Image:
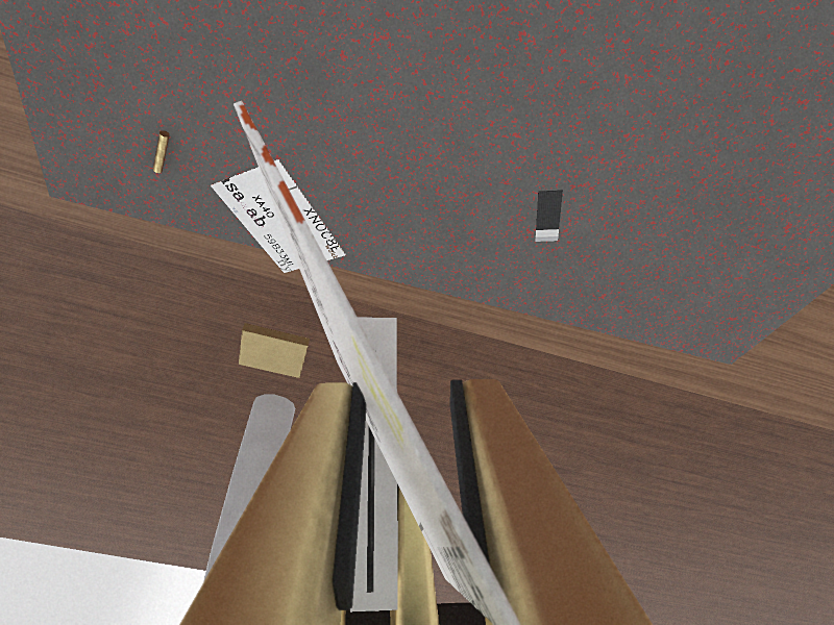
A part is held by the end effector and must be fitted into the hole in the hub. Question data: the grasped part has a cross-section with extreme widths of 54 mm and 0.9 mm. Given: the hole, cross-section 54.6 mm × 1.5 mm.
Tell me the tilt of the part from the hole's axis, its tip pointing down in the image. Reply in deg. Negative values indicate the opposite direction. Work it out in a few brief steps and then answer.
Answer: Tip at (389, 462)
50 mm back along its center line: (376, 413)
If it were straight, that would be at (408, 447)
The difference has a component of 34.3 px up in the image
At about 7.09 px/mm, that's 34.3 / 7.09 = 4.8 mm
Its back end leans asin(4.8 / 50) = 6° that way, so its tip points down in the image
Final answer: 6
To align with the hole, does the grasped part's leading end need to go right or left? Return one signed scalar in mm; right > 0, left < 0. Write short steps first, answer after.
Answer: Tip at (389, 462), hole at (371, 463)
Gap along the axis ≈ 3.6 mm
Pushed straight in, it lands at (388, 463)
Its miss has a component of 17.0 px right
Scale that way ≈ 4.27 px/mm
Offset = 17.0 / 4.27 = 4.0 mm
Final answer: -4.0
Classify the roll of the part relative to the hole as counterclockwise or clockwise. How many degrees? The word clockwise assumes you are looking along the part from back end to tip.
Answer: Counterclockwise, 27 degrees
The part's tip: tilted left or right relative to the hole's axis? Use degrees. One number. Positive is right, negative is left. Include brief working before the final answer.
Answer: Tip at (389, 462)
50 mm back along its center line: (376, 413)
If it were straight, that would be at (408, 447)
The difference has a component of 32.7 px left
At about 6.96 px/mm, that's 32.7 / 6.96 = 4.7 mm
Its back end leans asin(4.7 / 50) = 5° that way, so its tip points right
Final answer: 5
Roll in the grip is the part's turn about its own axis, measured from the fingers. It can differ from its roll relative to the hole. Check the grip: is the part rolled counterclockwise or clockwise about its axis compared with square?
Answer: Counterclockwise
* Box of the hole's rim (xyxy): [366, 353, 375, 588]
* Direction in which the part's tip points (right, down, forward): [-0.01, 0.39, 0.92]
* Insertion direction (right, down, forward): [-0.10, 0.30, 0.95]
